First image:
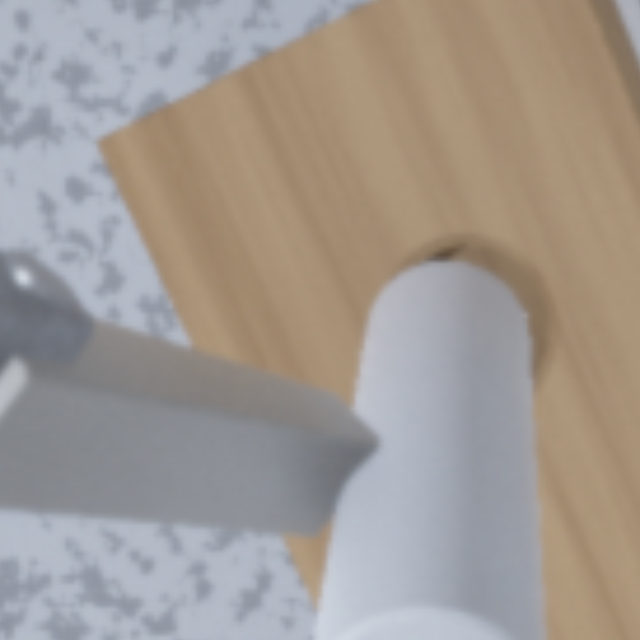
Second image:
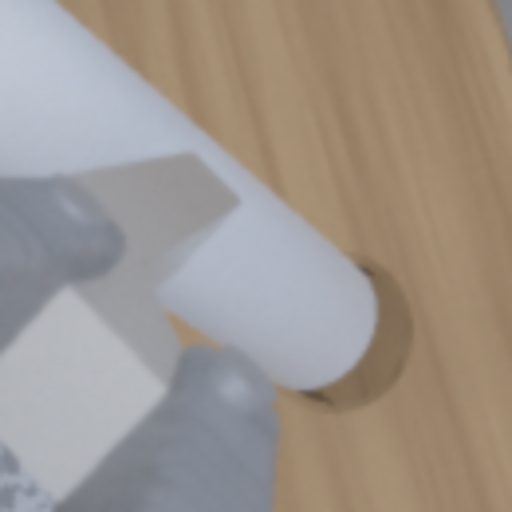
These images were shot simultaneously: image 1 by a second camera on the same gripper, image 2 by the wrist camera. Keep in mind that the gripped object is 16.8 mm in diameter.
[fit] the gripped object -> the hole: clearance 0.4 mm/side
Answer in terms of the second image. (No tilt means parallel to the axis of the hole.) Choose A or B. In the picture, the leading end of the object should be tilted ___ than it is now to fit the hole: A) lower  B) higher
B
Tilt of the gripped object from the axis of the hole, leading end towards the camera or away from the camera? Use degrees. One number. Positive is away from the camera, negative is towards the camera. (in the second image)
-17
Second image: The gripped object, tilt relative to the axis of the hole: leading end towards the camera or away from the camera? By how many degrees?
17° towards
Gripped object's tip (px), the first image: [448, 339]
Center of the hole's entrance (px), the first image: [468, 328]
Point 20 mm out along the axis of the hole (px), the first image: [413, 349]
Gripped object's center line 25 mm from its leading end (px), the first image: [443, 435]
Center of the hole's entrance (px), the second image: [333, 330]
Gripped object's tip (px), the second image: [311, 321]
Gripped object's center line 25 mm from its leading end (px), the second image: [202, 236]
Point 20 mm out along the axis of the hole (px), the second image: [285, 313]
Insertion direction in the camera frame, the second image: [0.36, 0.22, 0.91]
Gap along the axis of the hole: 8.7 mm
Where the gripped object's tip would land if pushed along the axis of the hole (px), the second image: [331, 328]
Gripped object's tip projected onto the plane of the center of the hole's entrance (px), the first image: [470, 330]
